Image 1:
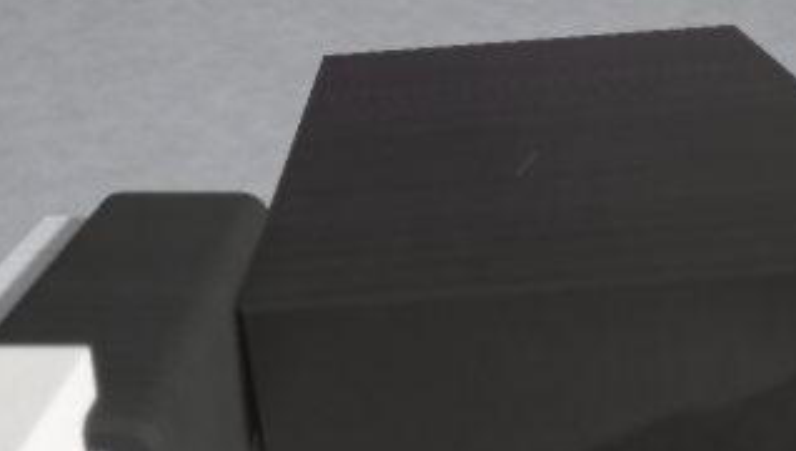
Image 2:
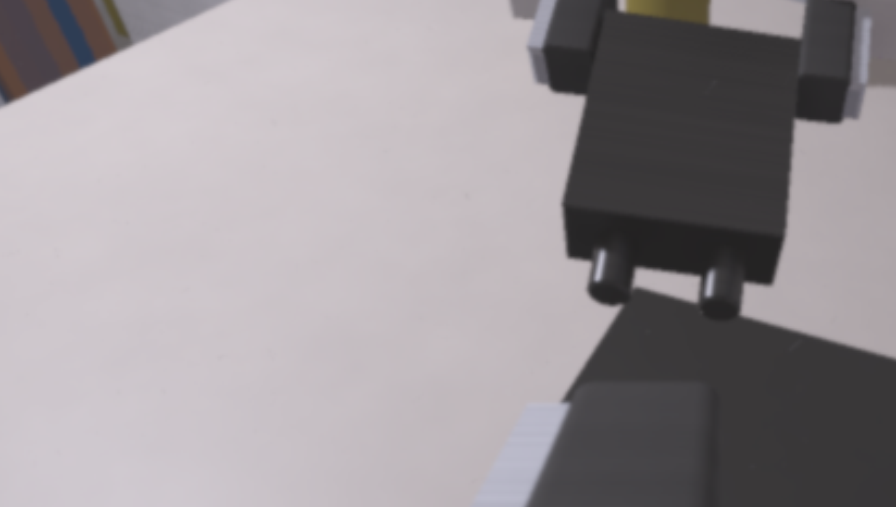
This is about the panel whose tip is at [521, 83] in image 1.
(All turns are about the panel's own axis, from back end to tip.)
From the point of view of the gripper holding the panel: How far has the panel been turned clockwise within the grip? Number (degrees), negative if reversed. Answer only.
-4
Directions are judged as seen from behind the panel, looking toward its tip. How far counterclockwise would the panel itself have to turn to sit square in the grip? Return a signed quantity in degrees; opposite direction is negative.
-4
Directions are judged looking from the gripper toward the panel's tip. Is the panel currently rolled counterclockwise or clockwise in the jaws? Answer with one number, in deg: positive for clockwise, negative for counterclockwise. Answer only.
-4
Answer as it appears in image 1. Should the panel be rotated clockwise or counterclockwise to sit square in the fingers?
clockwise
